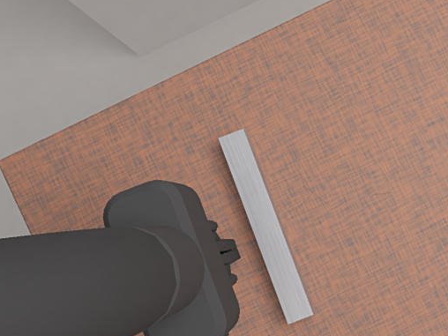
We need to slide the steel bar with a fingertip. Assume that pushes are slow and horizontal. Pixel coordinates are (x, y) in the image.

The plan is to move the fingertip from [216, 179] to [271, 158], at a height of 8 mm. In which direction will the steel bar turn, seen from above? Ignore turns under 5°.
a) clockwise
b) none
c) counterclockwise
a
